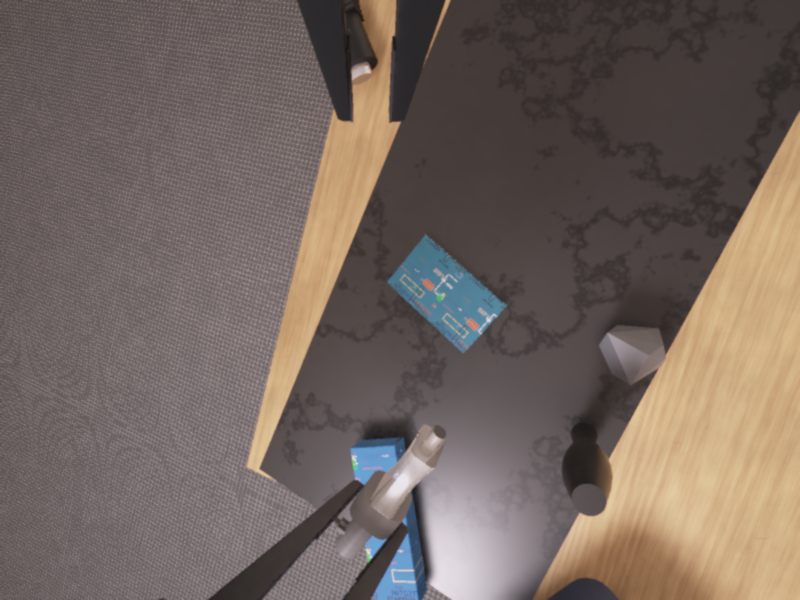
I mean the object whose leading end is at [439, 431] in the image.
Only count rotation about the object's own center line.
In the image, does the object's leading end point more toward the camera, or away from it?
Toward
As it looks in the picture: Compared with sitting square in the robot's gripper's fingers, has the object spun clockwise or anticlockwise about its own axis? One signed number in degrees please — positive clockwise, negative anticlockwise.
-9
